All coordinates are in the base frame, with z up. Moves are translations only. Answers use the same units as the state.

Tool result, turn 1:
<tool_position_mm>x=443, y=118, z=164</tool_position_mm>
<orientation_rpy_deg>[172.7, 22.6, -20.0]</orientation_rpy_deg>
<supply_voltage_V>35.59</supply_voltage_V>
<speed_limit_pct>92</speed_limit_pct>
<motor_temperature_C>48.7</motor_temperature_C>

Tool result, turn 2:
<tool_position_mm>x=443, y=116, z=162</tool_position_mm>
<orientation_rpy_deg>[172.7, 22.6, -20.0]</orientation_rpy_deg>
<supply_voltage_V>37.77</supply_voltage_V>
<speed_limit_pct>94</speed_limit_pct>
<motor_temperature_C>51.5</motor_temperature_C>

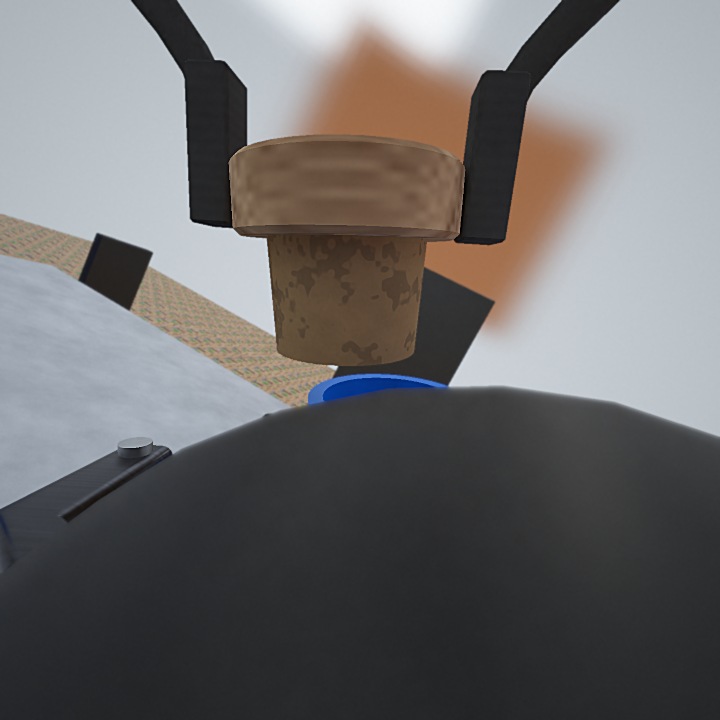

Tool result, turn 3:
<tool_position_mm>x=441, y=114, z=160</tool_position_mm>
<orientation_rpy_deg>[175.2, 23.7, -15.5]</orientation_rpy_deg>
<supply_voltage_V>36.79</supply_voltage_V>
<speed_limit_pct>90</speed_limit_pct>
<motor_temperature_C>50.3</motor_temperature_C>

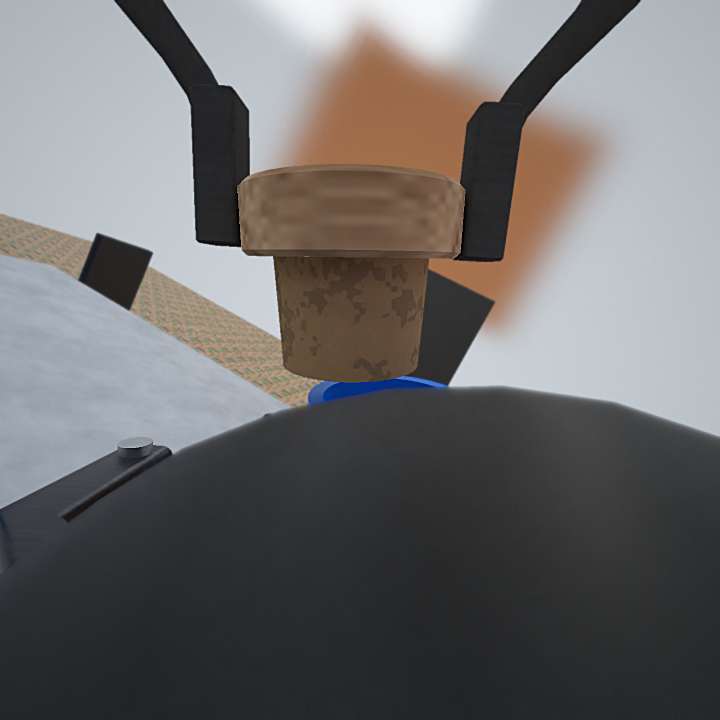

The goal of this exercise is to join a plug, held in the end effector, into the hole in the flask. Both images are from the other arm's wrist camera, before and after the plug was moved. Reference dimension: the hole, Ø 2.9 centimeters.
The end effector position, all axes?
x=441, y=114, z=160
